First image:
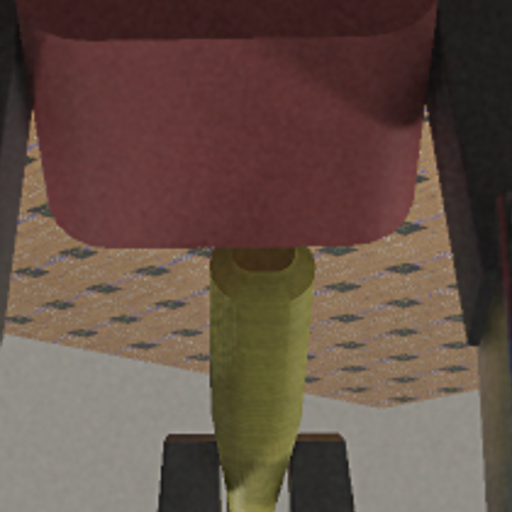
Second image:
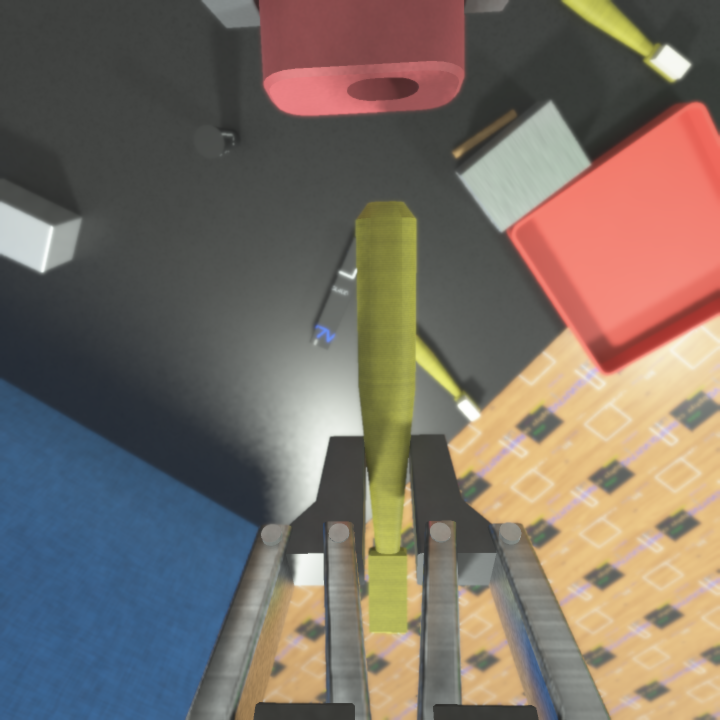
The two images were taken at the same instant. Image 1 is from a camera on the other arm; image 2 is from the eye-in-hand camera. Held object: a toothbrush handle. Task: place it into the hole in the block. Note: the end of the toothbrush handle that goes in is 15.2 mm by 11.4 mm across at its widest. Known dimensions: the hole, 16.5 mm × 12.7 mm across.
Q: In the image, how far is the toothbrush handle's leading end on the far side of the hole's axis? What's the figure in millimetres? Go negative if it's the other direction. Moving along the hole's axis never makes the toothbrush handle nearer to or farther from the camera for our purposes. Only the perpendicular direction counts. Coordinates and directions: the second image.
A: +7.0
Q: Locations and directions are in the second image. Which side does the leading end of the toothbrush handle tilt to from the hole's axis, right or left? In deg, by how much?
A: 1.1° right
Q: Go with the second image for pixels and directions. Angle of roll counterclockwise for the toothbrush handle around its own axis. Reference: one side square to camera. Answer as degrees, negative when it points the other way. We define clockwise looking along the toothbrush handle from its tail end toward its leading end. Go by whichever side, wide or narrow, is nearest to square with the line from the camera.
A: -0.4
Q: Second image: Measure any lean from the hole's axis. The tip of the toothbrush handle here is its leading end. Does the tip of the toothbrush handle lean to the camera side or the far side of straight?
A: It leans to the camera side, by 2.8°.
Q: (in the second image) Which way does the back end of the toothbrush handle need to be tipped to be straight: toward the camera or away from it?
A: The back end needs to be tipped toward the camera.
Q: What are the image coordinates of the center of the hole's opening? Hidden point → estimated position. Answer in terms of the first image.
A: (265, 183)
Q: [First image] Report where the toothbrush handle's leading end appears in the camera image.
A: (263, 250)
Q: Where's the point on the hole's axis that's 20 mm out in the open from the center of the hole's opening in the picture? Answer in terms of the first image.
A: (264, 277)
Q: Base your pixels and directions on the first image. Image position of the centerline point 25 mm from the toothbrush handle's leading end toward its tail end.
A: (259, 340)
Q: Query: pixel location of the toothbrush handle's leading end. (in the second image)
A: (385, 203)
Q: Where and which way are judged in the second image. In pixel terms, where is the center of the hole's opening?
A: (382, 89)
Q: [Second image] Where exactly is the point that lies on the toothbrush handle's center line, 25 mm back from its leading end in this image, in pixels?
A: (386, 304)
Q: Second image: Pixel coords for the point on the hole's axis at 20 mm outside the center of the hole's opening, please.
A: (385, 180)
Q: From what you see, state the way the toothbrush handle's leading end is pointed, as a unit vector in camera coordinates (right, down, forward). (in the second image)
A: [-0.02, -0.98, -0.18]
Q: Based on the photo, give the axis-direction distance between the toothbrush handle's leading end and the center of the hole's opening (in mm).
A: 23.9
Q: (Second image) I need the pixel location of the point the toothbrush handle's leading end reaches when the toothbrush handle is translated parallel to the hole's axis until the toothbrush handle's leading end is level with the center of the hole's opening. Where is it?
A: (383, 101)
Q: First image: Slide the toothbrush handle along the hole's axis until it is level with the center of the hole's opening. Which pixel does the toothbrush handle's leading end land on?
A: (263, 138)
